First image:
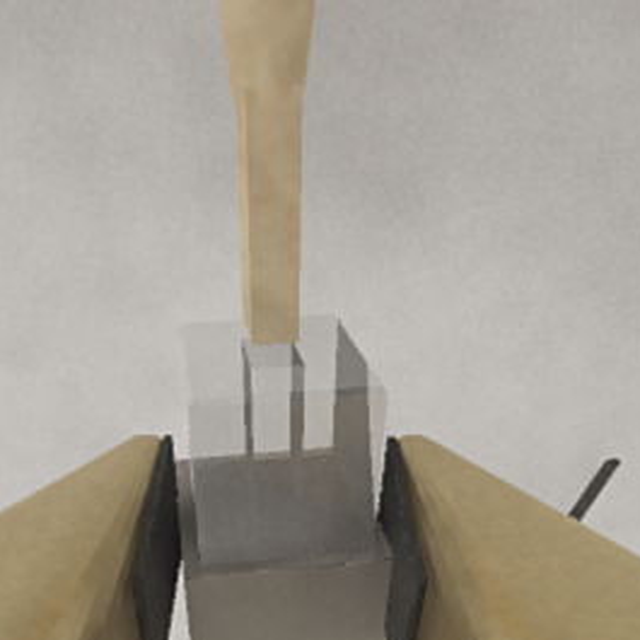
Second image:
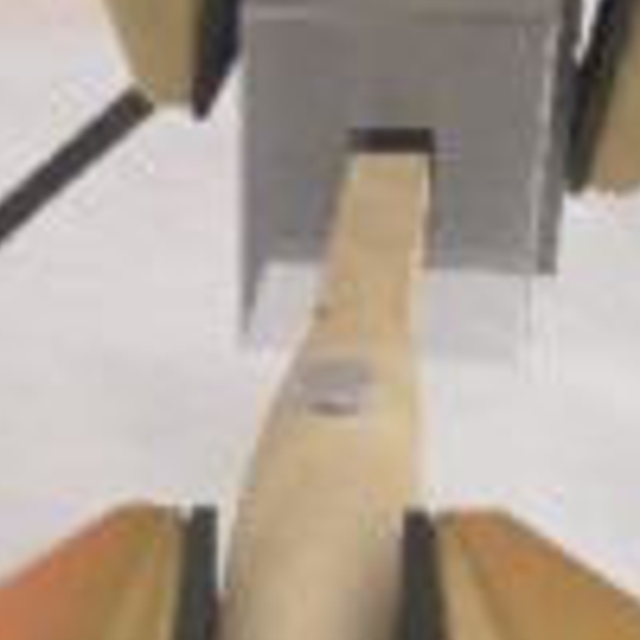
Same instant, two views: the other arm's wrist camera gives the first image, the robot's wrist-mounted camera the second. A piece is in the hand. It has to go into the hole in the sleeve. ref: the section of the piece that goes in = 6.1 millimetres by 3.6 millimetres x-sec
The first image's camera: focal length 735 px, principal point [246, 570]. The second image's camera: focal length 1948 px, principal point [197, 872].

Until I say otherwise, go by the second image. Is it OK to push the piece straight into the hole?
Yes. It's lined up and straight, so guide it straight in.
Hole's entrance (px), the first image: [271, 351]
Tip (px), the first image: [269, 331]
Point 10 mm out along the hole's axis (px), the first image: [270, 214]
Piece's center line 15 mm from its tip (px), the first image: [267, 105]
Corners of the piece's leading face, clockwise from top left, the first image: [242, 320], [286, 317], [299, 343], [251, 346]
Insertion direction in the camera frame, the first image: [0.03, 0.80, 0.60]
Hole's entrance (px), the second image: [388, 198]
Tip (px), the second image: [388, 215]
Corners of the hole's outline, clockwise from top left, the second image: [347, 126], [436, 129], [427, 267], [343, 263]
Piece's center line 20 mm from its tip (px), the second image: [348, 425]
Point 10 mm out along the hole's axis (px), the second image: [370, 290]
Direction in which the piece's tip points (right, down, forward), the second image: [0.15, -0.66, 0.73]
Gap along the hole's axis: 1.5 mm
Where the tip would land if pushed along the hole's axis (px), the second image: [391, 202]
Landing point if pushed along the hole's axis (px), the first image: [269, 350]
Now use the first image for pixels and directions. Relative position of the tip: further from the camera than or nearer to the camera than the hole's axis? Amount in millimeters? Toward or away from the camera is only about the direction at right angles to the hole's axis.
Further, 0.2 mm
